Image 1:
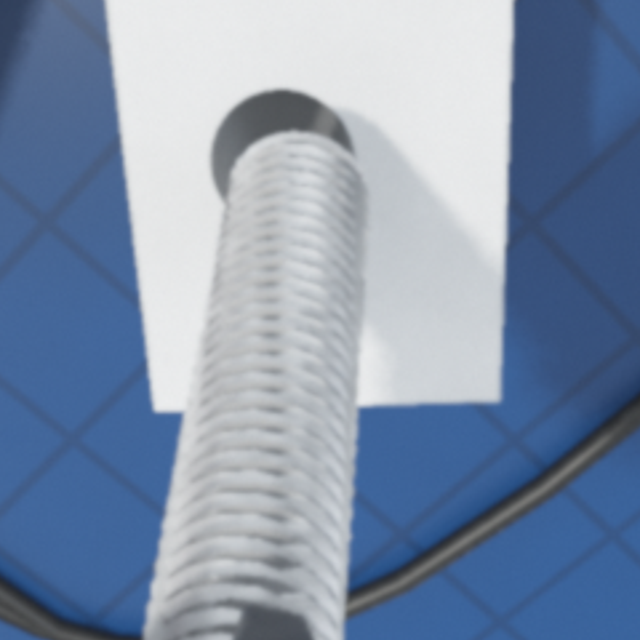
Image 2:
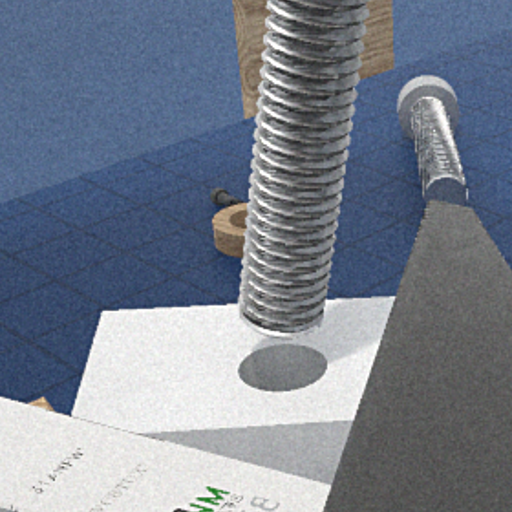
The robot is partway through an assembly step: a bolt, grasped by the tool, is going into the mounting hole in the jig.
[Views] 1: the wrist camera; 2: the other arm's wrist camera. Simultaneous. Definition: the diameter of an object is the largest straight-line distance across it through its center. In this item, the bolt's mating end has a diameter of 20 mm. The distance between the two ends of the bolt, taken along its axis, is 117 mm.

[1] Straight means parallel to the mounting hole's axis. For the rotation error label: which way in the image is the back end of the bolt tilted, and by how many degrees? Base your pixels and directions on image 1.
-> Left, 2°
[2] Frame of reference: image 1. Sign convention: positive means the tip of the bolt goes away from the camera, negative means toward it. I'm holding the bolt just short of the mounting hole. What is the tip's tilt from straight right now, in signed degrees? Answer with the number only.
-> -11
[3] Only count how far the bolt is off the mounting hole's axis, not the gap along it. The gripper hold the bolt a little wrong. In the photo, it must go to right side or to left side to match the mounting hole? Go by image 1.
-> Left side
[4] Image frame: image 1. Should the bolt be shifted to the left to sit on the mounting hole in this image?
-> Yes
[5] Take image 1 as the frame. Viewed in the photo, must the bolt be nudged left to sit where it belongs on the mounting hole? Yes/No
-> Yes
